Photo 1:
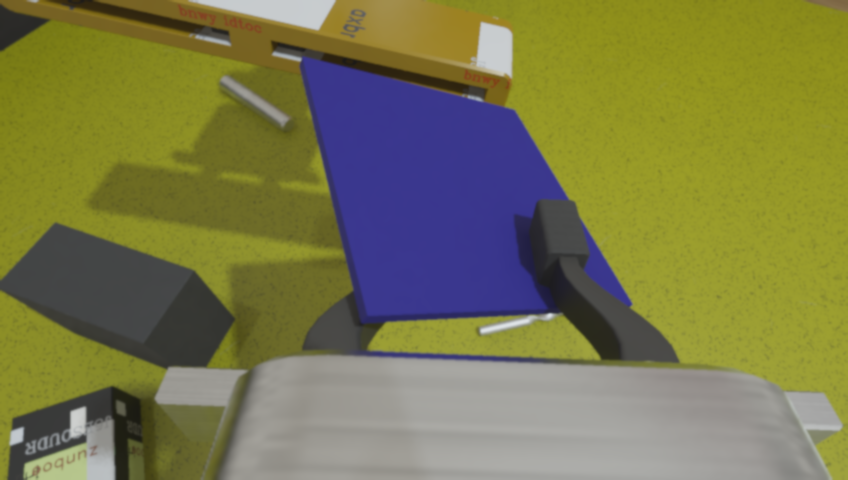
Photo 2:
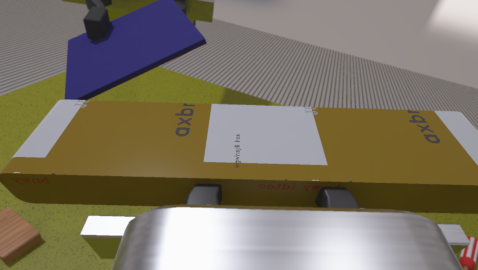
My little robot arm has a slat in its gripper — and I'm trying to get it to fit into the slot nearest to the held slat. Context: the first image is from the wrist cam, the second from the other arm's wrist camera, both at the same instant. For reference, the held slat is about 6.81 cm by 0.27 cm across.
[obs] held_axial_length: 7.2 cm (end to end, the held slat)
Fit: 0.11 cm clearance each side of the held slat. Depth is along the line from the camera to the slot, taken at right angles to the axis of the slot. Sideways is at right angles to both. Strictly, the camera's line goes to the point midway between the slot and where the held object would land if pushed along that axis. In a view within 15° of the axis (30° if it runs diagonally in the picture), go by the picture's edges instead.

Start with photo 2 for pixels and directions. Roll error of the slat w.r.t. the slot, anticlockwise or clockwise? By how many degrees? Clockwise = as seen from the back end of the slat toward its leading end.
17° clockwise

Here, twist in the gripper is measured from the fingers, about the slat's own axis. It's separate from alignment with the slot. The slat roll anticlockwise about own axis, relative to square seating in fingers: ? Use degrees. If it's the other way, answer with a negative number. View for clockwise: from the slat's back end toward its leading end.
-26

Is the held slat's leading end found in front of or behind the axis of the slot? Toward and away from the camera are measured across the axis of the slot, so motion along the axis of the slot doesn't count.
In front

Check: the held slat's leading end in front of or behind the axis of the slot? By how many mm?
1.3 mm in front

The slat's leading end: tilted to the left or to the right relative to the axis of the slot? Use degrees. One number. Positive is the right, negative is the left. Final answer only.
20

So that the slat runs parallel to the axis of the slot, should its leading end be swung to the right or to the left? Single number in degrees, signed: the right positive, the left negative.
-20

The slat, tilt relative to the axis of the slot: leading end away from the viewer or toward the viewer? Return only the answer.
Toward

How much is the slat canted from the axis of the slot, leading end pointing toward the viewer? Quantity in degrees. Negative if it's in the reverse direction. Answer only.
14
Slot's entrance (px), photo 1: x=379, y=72
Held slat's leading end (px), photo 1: x=420, y=90
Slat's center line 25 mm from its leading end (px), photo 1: x=448, y=150
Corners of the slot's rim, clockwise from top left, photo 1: x=270, y=40, x=487, y=89, x=483, y=102, x=271, y=55
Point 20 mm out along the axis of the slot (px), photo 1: x=366, y=107
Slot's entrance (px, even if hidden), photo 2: x=165, y=118
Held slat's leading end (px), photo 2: x=138, y=72
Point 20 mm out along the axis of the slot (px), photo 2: x=173, y=90
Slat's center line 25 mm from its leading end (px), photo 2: x=131, y=50
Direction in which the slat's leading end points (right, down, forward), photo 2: [0.41, 0.63, -0.66]
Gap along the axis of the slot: 19.6 mm
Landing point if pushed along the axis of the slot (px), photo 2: x=124, y=99
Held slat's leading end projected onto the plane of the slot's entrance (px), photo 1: x=428, y=55
